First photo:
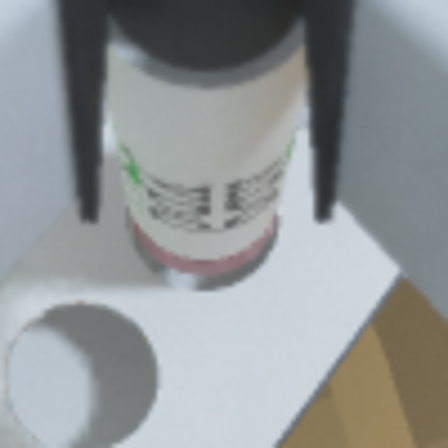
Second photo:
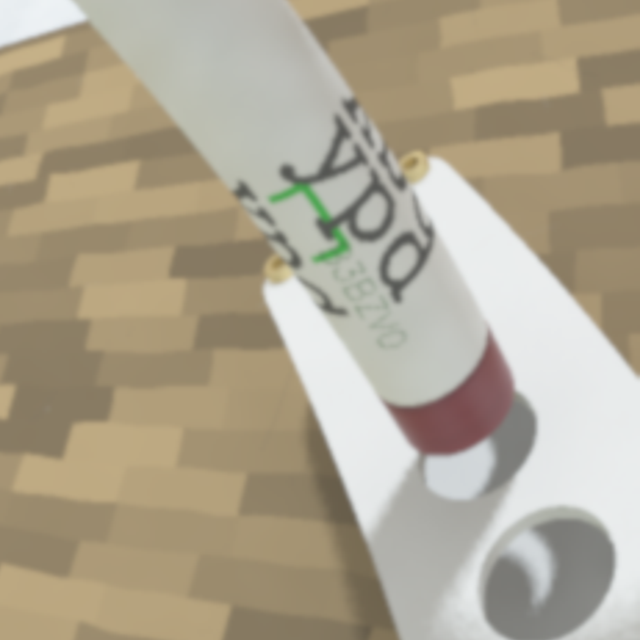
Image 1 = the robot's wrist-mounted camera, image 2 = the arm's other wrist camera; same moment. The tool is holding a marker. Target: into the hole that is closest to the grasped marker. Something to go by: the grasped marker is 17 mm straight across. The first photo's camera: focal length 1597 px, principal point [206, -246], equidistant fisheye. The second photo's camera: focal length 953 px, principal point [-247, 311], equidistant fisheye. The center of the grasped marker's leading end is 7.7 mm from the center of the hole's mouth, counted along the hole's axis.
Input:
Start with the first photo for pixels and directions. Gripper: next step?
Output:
It's lined up and straight, so slide it straight in.
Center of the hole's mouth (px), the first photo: [203, 216]
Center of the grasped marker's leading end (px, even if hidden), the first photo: [203, 205]
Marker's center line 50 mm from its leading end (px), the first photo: [205, 86]
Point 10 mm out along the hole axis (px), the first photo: [203, 200]
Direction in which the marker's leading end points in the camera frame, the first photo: [0.00, 0.47, 0.88]
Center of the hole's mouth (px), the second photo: [476, 440]
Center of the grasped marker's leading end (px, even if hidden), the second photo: [459, 406]
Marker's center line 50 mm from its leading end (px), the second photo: [269, 112]
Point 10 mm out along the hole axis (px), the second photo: [452, 395]
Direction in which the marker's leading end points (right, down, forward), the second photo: [0.73, 0.65, 0.22]
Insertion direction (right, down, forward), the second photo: [0.73, 0.64, 0.23]
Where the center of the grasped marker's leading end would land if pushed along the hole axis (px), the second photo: [477, 440]
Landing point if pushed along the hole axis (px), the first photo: [203, 217]
